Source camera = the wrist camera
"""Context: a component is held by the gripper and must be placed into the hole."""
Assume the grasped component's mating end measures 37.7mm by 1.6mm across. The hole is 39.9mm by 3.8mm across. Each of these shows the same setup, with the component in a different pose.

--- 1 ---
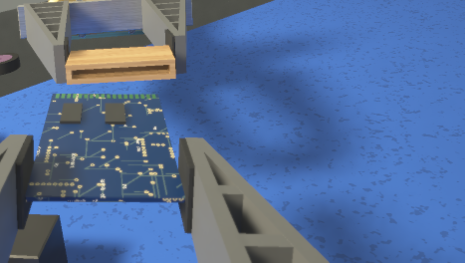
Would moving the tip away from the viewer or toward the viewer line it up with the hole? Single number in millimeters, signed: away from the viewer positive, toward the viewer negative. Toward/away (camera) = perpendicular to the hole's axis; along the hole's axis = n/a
-2

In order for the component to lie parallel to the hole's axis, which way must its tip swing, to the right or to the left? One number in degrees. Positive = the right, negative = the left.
1

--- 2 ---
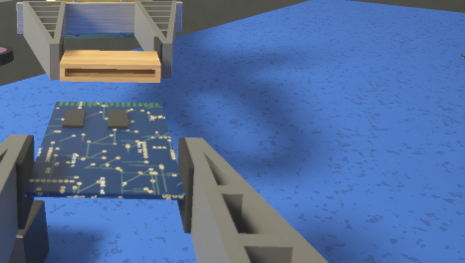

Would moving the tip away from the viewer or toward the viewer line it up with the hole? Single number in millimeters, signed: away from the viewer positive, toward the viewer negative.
0

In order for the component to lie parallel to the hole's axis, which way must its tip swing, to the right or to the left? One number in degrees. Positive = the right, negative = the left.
0

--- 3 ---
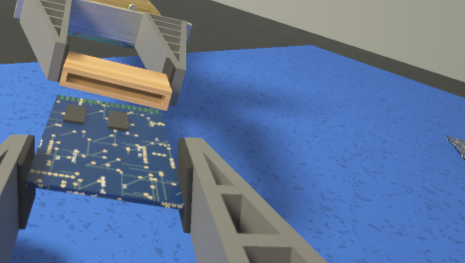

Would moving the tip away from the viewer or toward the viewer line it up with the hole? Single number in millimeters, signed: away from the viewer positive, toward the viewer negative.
0

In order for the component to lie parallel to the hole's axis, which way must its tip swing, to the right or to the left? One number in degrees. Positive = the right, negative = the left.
0

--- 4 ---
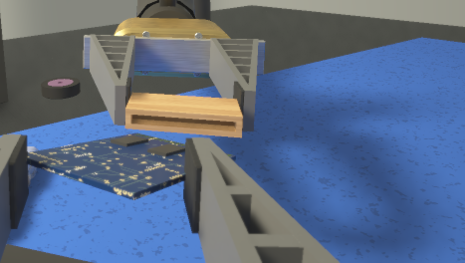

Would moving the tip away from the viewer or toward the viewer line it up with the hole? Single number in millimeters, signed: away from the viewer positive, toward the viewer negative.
-1

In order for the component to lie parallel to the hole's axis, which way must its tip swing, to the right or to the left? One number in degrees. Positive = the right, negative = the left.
-27

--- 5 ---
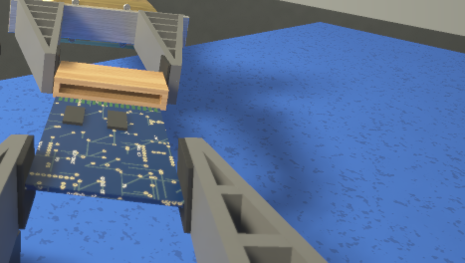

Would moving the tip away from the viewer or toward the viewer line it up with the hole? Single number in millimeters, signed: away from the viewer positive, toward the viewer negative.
1

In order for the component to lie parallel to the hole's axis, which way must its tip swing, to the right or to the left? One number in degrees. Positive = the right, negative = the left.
0

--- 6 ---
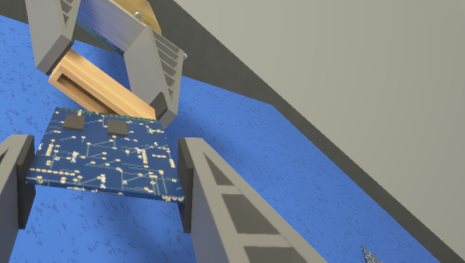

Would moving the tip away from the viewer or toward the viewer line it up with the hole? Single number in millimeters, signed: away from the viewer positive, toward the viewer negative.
-1

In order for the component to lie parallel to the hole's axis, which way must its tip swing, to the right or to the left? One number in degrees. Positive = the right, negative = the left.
1

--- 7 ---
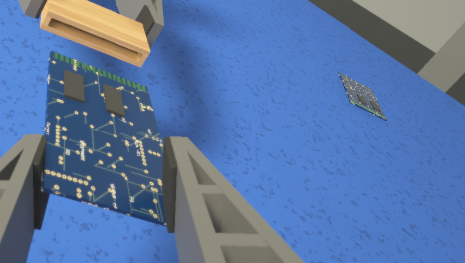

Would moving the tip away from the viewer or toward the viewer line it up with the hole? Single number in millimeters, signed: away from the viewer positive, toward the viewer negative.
0

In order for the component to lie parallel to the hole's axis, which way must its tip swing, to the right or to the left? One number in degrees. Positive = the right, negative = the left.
0
